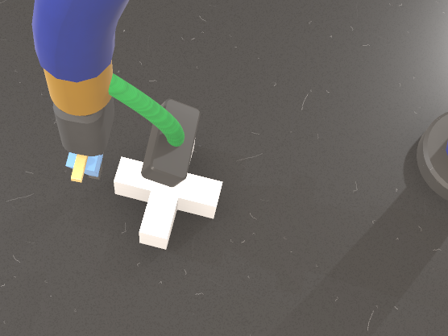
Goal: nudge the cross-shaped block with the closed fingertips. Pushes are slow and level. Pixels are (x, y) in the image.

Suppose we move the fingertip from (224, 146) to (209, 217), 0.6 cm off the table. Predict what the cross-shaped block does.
It slides, and turns clockwise by about 35° (seen from above).
